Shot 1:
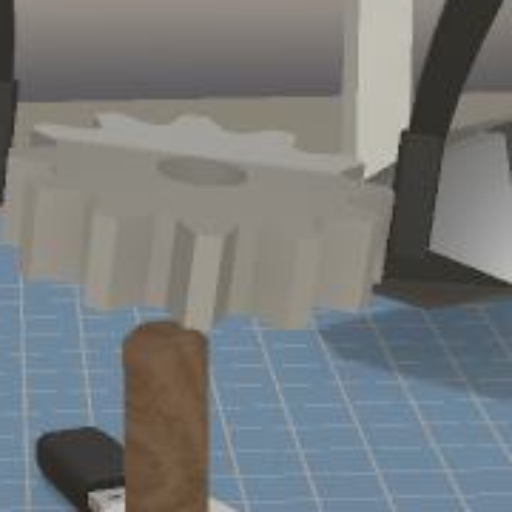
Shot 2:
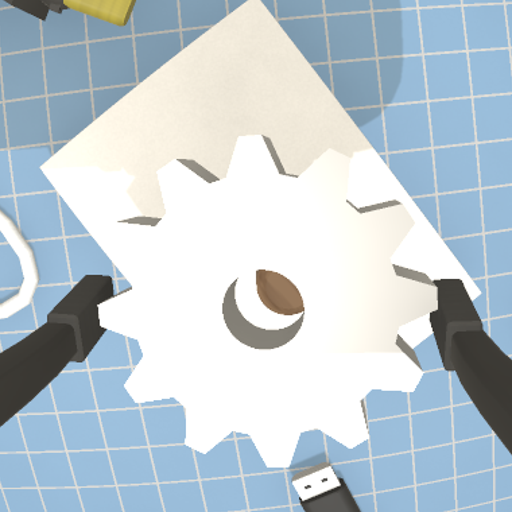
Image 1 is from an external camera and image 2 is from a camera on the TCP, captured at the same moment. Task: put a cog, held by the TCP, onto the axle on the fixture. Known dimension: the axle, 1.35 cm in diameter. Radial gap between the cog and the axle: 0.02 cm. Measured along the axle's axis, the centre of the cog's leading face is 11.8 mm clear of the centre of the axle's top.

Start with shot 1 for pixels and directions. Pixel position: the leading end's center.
(190,258)
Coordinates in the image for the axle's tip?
(165,328)
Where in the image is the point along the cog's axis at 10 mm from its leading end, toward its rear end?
(198,197)
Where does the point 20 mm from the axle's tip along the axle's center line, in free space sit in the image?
(164,203)
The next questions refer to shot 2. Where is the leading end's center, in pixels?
(271,294)
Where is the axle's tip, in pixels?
(288,287)
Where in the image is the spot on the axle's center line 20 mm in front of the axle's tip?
(295,315)
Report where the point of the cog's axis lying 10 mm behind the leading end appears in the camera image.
(265,305)
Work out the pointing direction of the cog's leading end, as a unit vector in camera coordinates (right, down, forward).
[0.00, 0.01, 1.00]
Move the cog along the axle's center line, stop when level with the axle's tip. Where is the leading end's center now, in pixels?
(269,279)
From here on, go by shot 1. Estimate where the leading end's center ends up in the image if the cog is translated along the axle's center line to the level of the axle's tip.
(190,332)
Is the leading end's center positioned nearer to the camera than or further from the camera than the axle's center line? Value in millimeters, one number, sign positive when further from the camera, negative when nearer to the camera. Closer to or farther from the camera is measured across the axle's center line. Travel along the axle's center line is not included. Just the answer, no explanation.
-1.9
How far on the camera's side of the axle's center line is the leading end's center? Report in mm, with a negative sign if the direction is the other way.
+1.9
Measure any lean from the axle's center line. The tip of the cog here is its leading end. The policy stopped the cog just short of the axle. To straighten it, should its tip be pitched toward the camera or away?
Its tip should be pitched toward the camera.
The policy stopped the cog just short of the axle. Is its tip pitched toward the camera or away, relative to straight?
Its tip is pitched away from the camera.
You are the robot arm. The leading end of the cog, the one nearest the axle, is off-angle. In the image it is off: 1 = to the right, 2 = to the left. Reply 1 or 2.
2
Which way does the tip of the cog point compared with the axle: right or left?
Left
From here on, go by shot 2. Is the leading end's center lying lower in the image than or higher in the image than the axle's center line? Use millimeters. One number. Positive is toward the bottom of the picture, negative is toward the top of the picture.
-1.7
